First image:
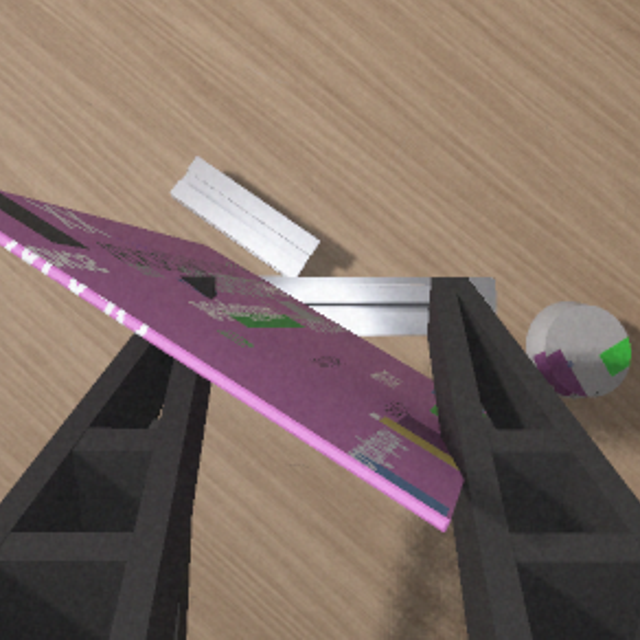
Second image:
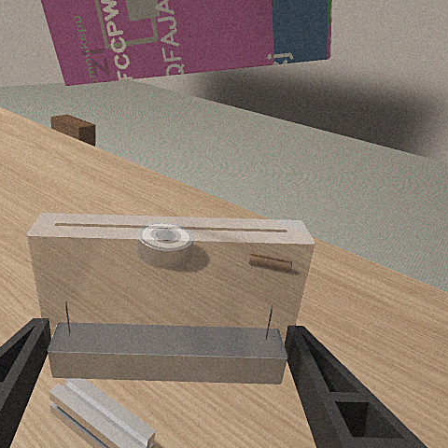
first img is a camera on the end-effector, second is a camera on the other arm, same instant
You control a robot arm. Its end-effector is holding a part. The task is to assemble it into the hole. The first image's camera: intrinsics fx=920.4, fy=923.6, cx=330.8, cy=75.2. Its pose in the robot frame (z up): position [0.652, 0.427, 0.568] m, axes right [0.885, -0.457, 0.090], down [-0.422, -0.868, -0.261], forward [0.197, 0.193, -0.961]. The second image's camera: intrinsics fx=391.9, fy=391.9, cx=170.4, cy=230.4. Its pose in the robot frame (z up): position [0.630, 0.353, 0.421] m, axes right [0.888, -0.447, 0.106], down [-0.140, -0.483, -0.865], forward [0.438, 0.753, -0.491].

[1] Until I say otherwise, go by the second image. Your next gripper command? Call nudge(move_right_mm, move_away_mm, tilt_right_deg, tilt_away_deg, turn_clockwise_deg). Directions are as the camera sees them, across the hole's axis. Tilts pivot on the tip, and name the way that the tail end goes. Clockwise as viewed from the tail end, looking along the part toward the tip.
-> nudge(0.4, 4.3, 11, 0, -29)
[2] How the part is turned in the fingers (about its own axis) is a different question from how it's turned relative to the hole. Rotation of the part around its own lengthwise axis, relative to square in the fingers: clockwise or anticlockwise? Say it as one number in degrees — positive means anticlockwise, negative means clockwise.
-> -29
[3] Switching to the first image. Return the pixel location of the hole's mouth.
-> [337, 305]
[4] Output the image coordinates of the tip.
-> [338, 326]
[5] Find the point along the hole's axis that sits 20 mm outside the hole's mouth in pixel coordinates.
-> [339, 302]
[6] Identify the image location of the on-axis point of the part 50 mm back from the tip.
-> [258, 326]
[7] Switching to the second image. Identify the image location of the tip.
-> [173, 74]
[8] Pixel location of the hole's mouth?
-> [171, 227]
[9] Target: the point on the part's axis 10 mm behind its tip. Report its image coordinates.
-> [163, 13]
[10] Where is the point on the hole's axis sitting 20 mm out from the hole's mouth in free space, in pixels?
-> [173, 144]
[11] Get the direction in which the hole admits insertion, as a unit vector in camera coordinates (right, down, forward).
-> [-0.03, 0.87, 0.49]
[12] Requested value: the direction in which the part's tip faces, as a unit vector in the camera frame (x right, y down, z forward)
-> [0.17, 0.86, 0.48]
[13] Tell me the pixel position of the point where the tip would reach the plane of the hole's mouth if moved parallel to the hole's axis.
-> [168, 236]
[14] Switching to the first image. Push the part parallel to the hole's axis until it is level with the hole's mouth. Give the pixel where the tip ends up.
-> [335, 327]
